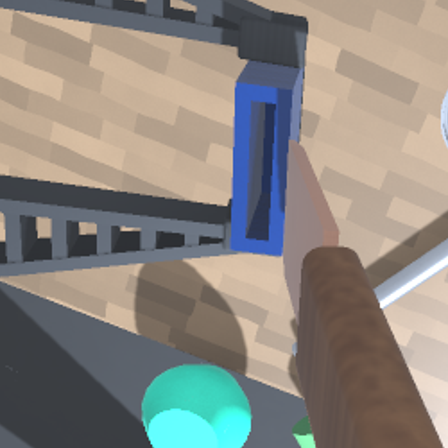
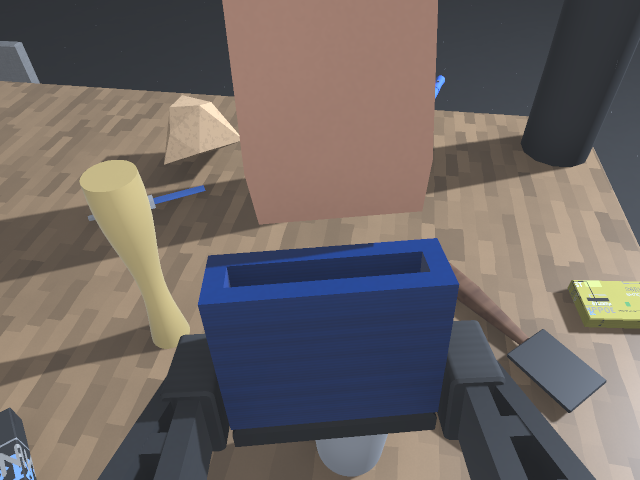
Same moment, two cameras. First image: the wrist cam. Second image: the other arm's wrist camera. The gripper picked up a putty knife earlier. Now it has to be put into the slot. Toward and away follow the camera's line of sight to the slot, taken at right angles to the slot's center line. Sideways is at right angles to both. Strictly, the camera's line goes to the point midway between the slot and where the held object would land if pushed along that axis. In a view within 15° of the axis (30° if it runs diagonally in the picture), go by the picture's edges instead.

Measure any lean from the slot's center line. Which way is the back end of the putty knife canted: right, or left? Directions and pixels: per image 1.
It's canted right.

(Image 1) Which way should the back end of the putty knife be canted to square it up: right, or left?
It should be canted left.

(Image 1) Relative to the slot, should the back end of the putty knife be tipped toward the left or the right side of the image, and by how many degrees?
Toward the left side, 12 degrees

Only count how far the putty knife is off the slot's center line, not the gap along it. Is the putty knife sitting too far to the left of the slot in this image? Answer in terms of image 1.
No

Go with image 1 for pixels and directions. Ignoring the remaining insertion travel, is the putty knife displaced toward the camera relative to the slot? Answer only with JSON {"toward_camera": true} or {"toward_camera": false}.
{"toward_camera": false}
